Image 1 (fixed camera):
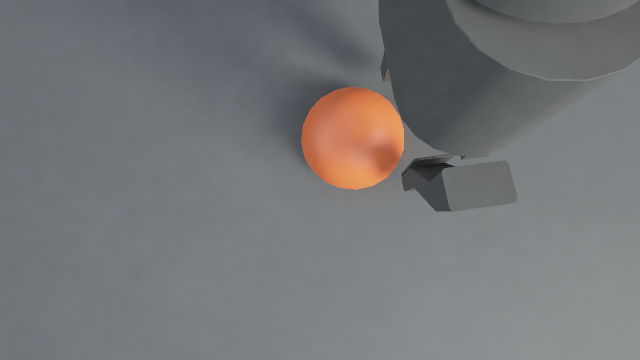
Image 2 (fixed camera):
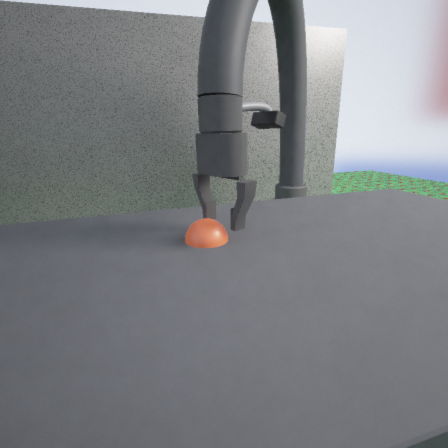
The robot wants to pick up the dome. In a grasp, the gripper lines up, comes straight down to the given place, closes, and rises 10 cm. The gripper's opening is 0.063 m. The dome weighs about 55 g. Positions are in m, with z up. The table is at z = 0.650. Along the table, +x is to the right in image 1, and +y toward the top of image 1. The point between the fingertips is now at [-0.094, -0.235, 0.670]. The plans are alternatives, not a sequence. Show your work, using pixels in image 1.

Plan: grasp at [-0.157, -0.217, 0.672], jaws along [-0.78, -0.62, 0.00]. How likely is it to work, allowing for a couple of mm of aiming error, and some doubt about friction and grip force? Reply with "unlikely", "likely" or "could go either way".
Open fingertips: [271, 126] and [347, 69]
Their height above the table: 0.022 m
Way in: clear.
The fingers overlap it by 0.004 m from their tips.
They only catch its edge, so the first finger pushes it aside.
Answer: unlikely

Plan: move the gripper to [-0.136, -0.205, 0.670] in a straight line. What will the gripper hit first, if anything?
Path of the gripper's tip: [408, 124] to [341, 82]
Height above the table: 0.020 m to 0.020 m
After 0.013 m, a finger hits the dome at [383, 162].
Answer: The dome

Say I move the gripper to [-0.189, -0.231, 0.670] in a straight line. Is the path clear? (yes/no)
Path of the gripper's tip: [408, 124] to [260, 119]
Height above the table: 0.020 m to 0.020 m
After 0.028 m, a finger hits the dome at [358, 172].
Answer: no
